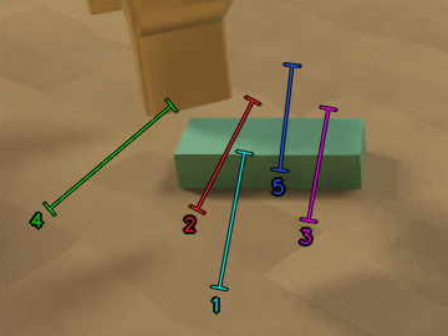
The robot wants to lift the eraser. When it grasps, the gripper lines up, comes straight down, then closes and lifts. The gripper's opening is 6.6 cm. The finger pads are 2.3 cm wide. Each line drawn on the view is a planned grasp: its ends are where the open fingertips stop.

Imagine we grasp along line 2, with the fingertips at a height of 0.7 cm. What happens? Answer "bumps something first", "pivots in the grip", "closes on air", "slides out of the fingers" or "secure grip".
secure grip
